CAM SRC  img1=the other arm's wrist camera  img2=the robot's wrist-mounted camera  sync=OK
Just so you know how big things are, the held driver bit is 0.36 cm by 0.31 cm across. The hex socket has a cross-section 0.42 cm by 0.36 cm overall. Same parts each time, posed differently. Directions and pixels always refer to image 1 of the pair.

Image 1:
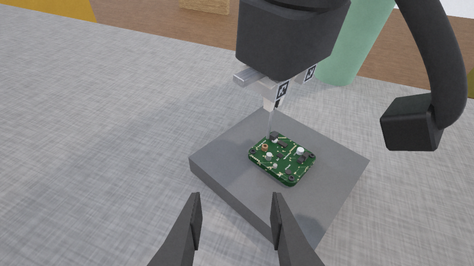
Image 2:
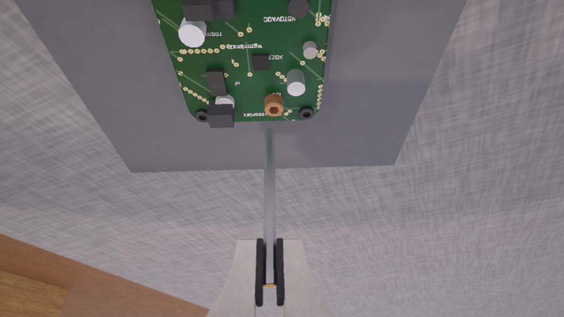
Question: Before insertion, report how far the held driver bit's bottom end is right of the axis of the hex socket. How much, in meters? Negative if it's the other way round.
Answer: +0.0010
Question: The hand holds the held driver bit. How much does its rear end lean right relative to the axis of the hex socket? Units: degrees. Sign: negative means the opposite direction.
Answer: -1
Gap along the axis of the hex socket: 0.0107 m

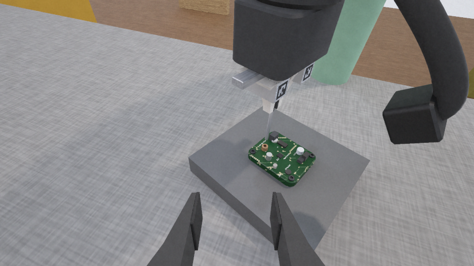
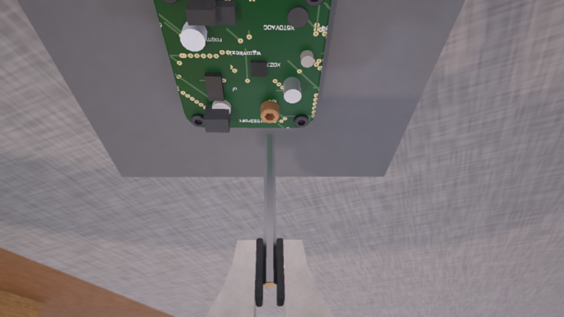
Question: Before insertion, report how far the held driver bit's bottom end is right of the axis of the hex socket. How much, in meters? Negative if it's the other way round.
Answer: 0.0000
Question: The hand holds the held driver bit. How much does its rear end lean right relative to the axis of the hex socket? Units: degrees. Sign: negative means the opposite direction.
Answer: 0
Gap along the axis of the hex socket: 0.0103 m

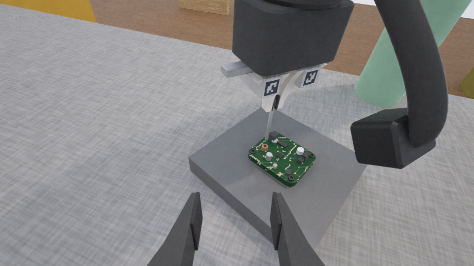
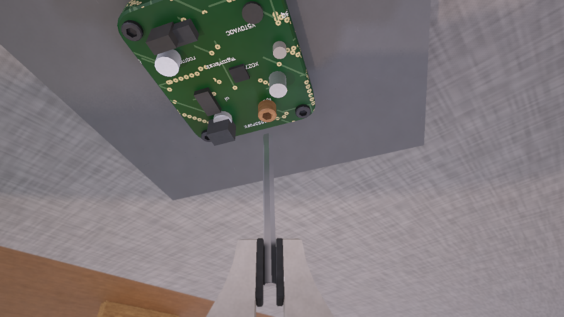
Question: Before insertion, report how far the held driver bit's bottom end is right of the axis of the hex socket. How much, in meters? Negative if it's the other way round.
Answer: 0.0000
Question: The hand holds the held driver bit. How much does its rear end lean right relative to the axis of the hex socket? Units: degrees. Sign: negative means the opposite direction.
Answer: 0
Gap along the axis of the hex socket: 0.0104 m

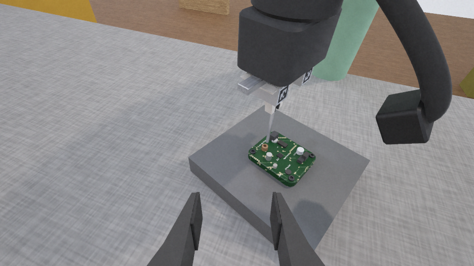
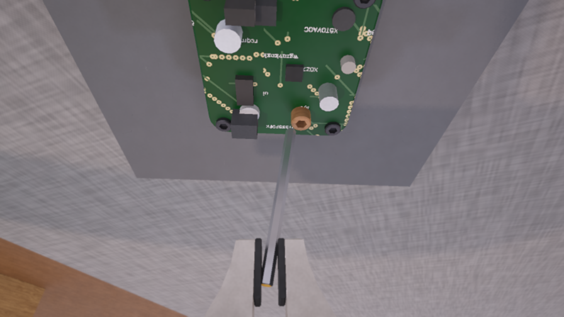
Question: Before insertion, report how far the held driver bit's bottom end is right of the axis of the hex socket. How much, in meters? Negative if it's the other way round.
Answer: +0.0015
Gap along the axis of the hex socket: 0.0030 m

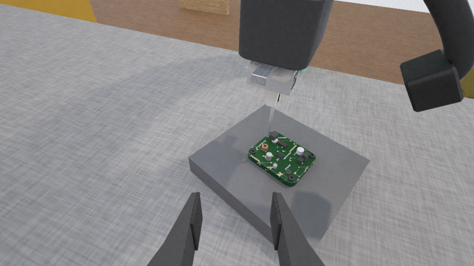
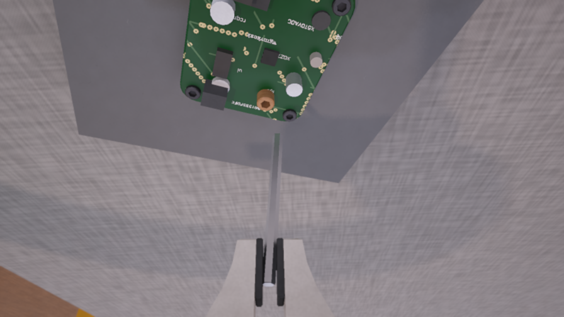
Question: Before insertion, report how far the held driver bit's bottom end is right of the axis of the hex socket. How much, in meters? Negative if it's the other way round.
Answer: +0.0007
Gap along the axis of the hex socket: 0.0192 m

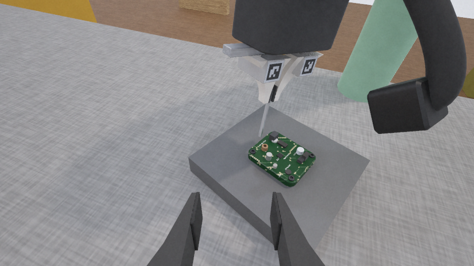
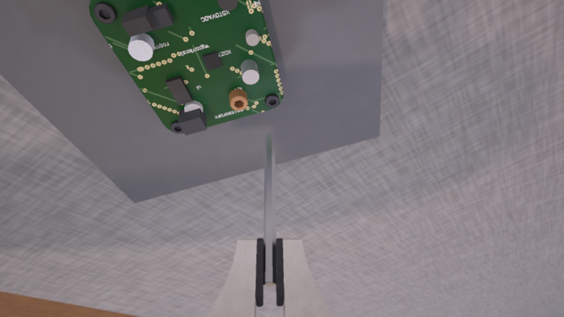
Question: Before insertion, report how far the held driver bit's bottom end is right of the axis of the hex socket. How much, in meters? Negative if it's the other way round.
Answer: -0.0072
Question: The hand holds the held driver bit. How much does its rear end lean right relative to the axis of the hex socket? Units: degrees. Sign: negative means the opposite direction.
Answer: +4
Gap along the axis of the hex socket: 0.0191 m
